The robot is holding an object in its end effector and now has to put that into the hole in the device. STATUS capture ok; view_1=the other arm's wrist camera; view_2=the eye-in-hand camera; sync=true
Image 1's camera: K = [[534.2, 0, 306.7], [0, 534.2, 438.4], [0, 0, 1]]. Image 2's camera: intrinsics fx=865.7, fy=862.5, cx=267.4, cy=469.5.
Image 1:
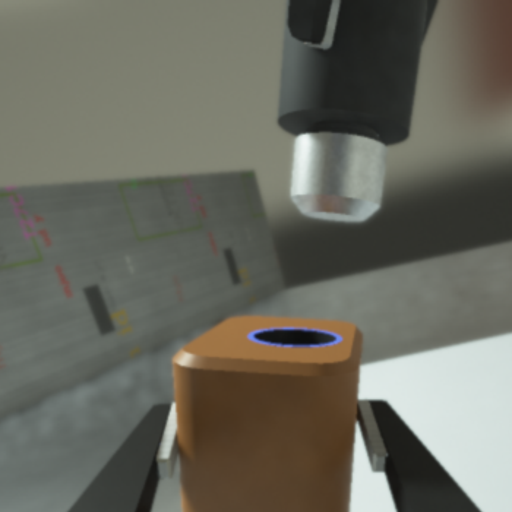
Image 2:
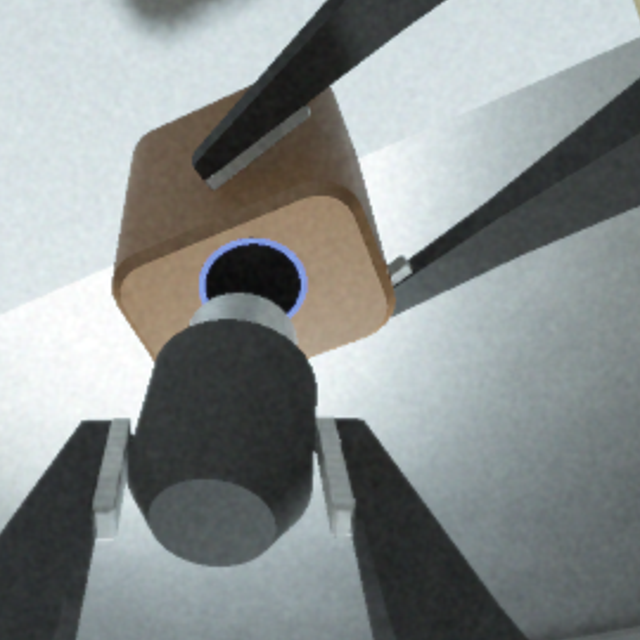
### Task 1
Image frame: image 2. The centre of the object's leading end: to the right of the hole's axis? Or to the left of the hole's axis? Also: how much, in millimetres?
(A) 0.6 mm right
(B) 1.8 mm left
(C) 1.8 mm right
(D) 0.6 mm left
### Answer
B
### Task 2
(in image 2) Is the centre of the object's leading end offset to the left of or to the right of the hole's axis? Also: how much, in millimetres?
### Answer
1.8 mm left
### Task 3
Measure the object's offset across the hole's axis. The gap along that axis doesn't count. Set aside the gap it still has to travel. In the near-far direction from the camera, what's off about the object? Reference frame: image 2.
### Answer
It's too near the camera.
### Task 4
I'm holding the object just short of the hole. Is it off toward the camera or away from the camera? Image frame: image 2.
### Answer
It's off toward the camera.
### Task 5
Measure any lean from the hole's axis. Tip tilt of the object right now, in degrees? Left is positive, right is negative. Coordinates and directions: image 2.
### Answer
-7°
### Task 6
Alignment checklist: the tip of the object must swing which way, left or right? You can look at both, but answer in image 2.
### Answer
left
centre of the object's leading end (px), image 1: (333, 216)
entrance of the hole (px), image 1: (295, 337)
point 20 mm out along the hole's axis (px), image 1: (297, 228)
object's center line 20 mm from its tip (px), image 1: (347, 90)
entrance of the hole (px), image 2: (253, 286)
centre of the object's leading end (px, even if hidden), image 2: (243, 331)
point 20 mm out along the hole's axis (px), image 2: (256, 356)
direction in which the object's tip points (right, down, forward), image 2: [0.07, -0.69, 0.72]
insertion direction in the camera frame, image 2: [-0.04, -0.69, 0.72]
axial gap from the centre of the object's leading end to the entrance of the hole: 22.2 mm
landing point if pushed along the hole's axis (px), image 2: (240, 254)
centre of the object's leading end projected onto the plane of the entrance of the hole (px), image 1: (327, 339)
